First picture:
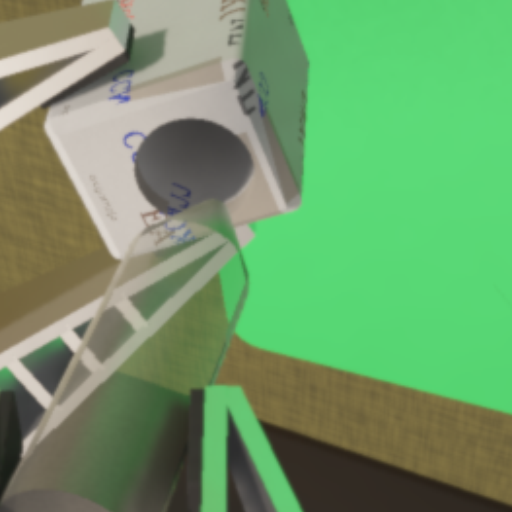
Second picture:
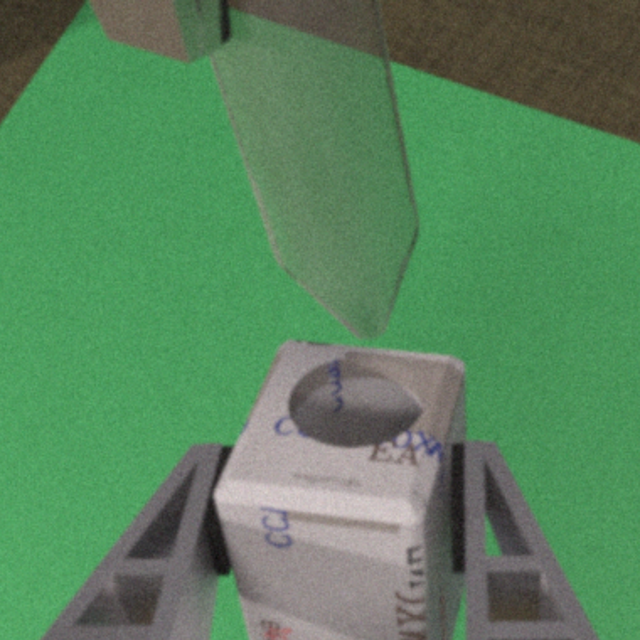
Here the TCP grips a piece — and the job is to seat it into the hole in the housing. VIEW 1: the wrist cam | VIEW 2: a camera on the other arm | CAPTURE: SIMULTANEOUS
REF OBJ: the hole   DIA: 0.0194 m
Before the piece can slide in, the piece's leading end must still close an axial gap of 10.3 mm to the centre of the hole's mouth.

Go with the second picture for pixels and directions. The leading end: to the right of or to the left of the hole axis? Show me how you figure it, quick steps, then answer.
Leading end at (369, 327), hole at (356, 400)
Gap along the axis ≈ 10.3 mm
Pushed straight in, it lands at (375, 384)
Its miss has a component of 19.7 px to the right
Scale that way ≈ 7.06 px/mm
Offset = 19.7 / 7.06 = 2.8 mm
Answer: right
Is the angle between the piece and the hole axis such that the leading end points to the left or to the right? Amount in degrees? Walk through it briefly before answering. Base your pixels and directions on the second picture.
Leading end at (369, 327)
30 mm back along its center line: (323, 146)
If it were straight, that would be at (351, 125)
The difference has a component of 29.2 px to the left
At about 8.56 px/mm, that's 29.2 / 8.56 = 3.4 mm
Its tail end leans asin(3.4 / 30) = 7° that way, so its leading end points to the right
Answer: right, 7 deg
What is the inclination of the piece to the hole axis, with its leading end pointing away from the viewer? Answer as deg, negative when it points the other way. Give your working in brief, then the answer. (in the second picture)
Leading end at (369, 327)
30 mm back along its center line: (323, 146)
If it were straight, that would be at (351, 125)
The difference has a component of 16.0 px toward the viewer
At about 4.34 px/mm, that's 16.0 / 4.34 = 3.7 mm
Its tail end leans asin(3.7 / 30) = 7° that way, so its leading end points away from the viewer
Answer: 7
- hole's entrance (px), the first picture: (194, 172)
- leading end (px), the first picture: (214, 212)
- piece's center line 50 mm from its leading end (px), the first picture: (121, 424)
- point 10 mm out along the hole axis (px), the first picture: (188, 208)
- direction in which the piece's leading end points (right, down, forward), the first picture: [0.24, -0.68, 0.69]
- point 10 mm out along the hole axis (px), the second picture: (350, 344)
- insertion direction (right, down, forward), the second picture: [0.01, 0.69, 0.73]
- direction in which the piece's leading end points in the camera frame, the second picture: [0.11, 0.58, 0.81]
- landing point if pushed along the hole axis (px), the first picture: (219, 175)
